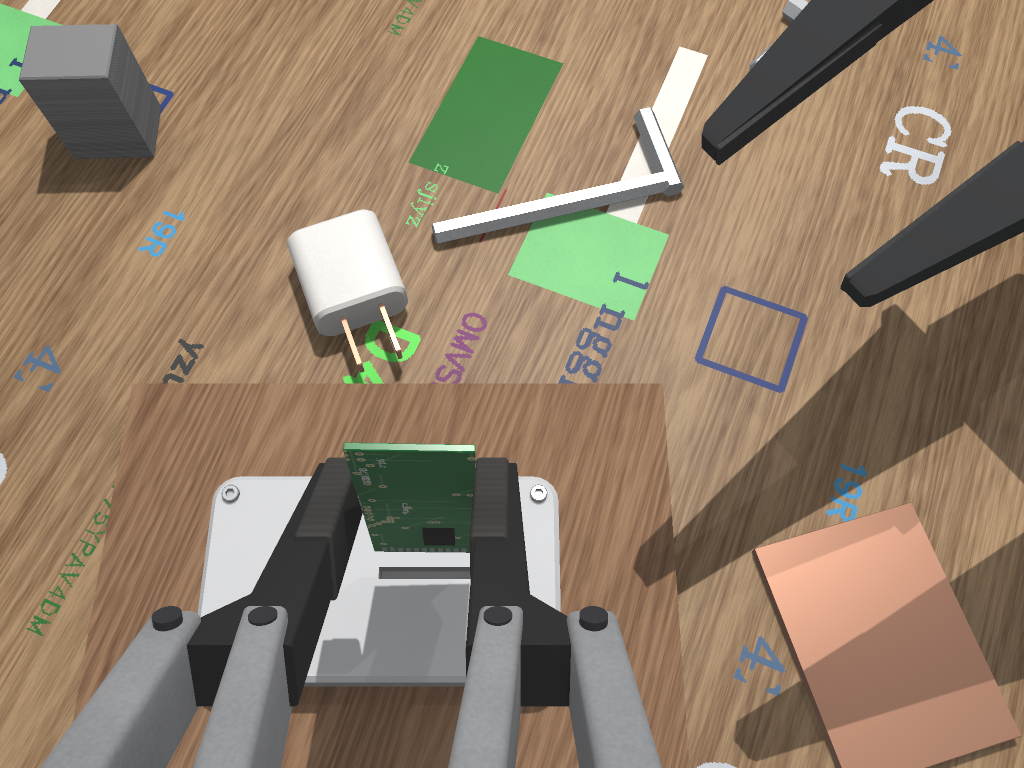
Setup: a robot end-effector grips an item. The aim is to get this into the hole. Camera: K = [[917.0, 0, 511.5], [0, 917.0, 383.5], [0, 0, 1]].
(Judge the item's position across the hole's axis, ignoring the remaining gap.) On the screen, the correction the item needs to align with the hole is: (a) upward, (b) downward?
(b) downward
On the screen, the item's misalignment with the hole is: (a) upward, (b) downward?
(a) upward
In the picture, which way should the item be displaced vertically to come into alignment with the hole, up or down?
Down
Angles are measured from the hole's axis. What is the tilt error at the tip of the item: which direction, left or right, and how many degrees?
Left, 3°
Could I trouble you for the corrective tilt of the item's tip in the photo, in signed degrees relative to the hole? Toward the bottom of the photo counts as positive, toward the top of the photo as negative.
-3°
